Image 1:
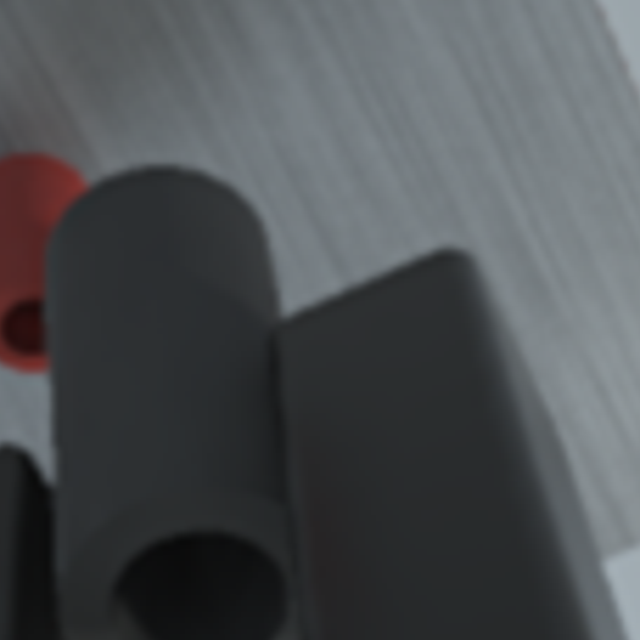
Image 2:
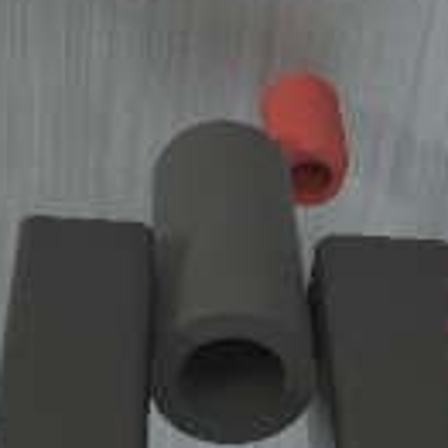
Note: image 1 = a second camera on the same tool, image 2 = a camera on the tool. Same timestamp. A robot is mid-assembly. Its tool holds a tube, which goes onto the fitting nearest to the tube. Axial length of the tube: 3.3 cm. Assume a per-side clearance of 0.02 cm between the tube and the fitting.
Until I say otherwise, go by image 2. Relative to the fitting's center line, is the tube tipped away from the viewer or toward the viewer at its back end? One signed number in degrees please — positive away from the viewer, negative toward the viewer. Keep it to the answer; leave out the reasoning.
0
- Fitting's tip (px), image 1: (33, 327)
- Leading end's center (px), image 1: (157, 262)
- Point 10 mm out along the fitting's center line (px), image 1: (36, 420)
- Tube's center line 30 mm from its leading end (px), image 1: (195, 569)
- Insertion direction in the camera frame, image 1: [-0.04, -0.47, 0.88]
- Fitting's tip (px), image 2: (309, 178)
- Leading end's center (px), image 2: (221, 179)
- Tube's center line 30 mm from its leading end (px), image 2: (231, 360)
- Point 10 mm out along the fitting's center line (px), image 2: (318, 231)
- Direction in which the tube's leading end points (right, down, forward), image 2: [0.03, -0.56, 0.83]
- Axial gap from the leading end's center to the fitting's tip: 0.1 mm
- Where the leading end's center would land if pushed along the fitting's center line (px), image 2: (221, 178)
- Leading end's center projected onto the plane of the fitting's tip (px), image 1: (157, 261)
